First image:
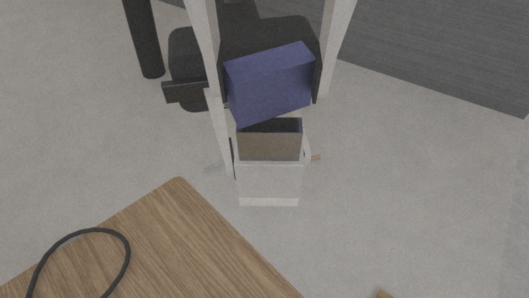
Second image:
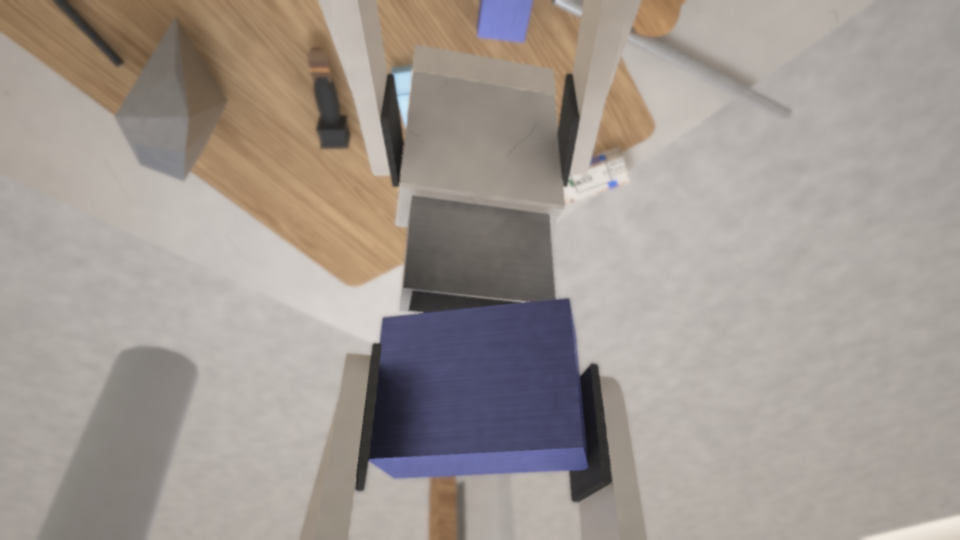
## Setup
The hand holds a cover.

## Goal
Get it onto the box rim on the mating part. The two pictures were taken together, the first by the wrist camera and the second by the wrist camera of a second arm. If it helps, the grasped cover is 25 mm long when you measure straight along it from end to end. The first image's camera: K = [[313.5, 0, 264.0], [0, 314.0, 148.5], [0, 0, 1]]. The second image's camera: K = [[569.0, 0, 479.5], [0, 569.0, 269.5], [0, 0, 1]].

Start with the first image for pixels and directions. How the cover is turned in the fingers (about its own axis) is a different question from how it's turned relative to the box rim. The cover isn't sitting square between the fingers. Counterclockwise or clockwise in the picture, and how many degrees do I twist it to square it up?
Clockwise, 24.2°

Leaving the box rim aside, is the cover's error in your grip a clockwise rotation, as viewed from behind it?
No

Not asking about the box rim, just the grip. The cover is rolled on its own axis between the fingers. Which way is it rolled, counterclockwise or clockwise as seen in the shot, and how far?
Counterclockwise, 24.2°

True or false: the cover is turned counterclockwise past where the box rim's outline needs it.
True

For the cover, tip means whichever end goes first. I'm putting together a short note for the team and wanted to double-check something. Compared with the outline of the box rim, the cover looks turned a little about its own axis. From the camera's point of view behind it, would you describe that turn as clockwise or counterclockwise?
Counterclockwise

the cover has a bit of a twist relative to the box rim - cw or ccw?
ccw

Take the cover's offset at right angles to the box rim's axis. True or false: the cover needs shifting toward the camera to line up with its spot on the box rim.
True
